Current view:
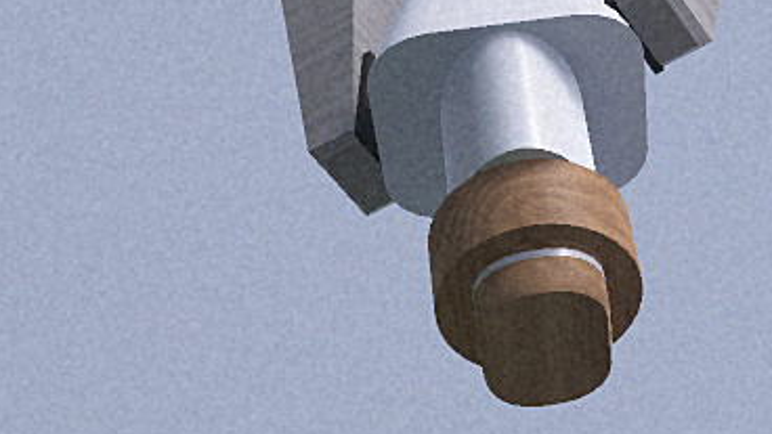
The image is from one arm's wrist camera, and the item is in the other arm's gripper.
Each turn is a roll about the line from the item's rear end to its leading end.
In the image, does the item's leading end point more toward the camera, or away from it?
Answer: toward
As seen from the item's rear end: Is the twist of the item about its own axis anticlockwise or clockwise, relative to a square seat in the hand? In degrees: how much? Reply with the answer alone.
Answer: anticlockwise, 28°
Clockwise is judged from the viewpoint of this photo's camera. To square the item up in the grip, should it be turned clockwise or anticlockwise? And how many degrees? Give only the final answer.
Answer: anticlockwise, 28°
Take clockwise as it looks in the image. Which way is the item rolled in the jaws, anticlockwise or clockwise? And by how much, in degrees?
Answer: clockwise, 28°
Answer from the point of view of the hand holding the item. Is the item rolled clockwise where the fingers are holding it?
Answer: no
